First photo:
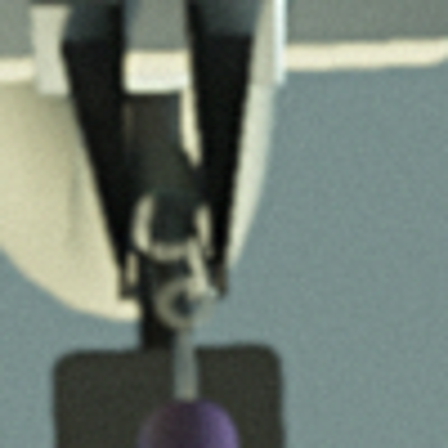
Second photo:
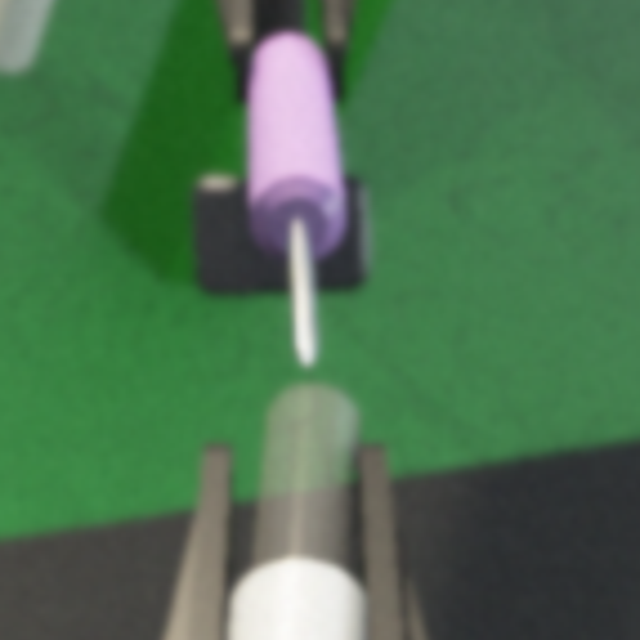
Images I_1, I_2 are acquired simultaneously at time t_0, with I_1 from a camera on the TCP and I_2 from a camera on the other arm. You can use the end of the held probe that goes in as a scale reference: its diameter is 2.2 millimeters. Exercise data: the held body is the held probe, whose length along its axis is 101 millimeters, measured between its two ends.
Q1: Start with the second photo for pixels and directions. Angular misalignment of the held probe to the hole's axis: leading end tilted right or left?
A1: right

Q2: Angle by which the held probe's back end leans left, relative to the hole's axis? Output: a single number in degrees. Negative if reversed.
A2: 3

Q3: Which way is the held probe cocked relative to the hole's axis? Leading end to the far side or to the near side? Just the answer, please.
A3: near side
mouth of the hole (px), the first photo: [186, 303]
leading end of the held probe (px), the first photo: [184, 331]
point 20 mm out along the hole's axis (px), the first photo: [199, 370]
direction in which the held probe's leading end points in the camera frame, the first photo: [0.01, -0.42, 0.91]
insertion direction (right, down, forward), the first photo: [-0.07, -0.54, 0.84]
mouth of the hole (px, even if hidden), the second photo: [313, 418]
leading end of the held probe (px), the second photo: [306, 366]
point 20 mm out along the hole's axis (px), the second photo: [321, 305]
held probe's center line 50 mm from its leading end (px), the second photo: [295, 189]
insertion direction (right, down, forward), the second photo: [-0.05, 0.55, -0.83]
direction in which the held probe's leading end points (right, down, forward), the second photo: [0.02, 0.43, -0.90]
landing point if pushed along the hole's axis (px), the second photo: [302, 418]
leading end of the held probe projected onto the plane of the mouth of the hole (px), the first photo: [179, 303]

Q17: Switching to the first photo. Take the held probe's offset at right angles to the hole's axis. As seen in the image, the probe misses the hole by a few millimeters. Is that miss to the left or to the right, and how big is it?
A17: To the left, 1.0 mm

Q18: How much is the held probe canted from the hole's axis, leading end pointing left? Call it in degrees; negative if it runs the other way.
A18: -3

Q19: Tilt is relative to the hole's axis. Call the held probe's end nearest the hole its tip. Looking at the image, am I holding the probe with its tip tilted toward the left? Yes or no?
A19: No
